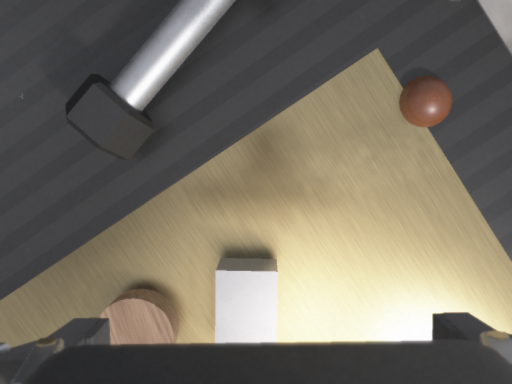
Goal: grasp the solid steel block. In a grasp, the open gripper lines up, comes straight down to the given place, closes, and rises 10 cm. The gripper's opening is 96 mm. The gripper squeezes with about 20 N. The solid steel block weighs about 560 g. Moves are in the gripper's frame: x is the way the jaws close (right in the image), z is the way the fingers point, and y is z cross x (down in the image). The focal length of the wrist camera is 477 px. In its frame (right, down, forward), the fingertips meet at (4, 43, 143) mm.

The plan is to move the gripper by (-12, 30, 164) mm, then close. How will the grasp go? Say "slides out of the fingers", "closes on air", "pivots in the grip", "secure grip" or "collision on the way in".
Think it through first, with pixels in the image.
Open fingertips: (175, 280) and (323, 278)
Their height above the table: 13 mm
Way in: clear.
The fingers overlap it by 19 mm from their tips.
Width at the pads: 38 mm
Once gripped, the pads press on it head-on.
Weight: about 560 g
Center of mass: (247, 309), 19 mm horizontally from the middle of where it's gripped
The pads can hold that.
Answer: secure grip

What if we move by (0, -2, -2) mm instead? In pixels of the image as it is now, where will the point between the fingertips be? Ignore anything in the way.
(269, 334)

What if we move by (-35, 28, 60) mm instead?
(189, 343)
